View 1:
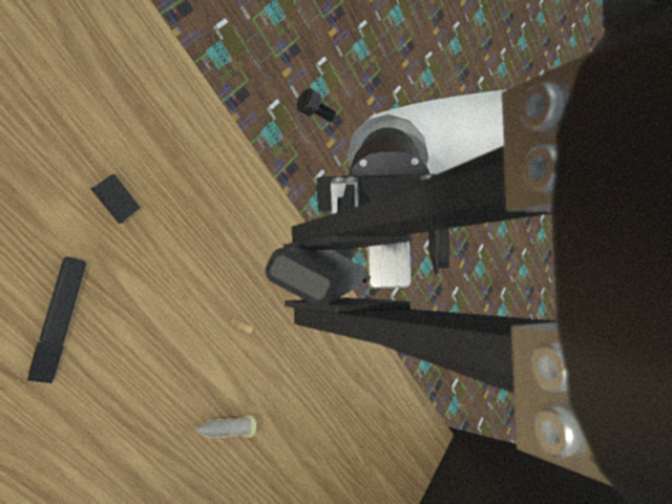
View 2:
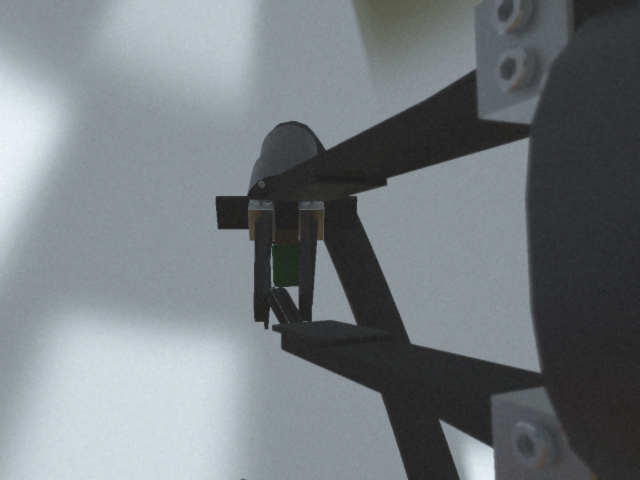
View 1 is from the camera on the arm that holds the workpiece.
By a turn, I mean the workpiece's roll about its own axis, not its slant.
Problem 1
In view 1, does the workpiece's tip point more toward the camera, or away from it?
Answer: away

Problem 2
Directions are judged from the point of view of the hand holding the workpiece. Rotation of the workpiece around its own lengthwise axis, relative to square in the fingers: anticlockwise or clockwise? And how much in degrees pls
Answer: 29.3 degrees clockwise

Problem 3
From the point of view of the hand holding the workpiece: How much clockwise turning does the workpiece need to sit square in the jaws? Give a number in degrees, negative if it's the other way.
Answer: -29.3

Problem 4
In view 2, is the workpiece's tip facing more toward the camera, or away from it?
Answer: toward
